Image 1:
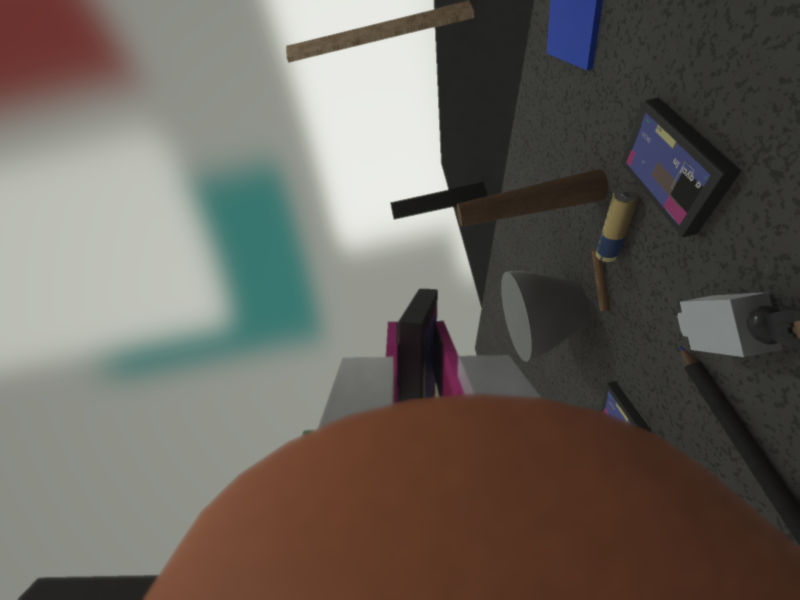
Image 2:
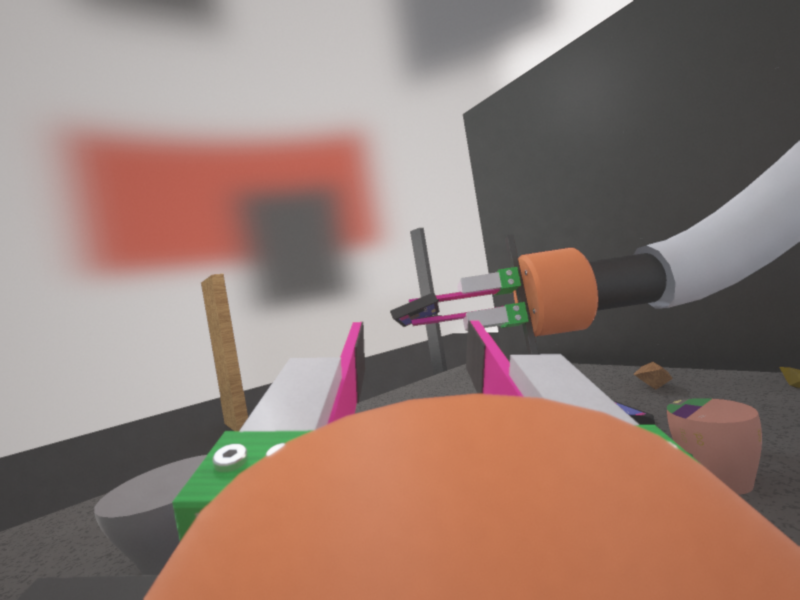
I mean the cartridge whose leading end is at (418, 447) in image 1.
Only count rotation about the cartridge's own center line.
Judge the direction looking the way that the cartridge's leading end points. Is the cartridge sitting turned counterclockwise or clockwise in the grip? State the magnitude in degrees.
Clockwise, 14 degrees
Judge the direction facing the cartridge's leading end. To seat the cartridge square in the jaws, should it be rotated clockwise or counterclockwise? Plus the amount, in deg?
Clockwise, 14 degrees
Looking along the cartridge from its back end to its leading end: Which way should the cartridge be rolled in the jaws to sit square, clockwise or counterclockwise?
Counterclockwise
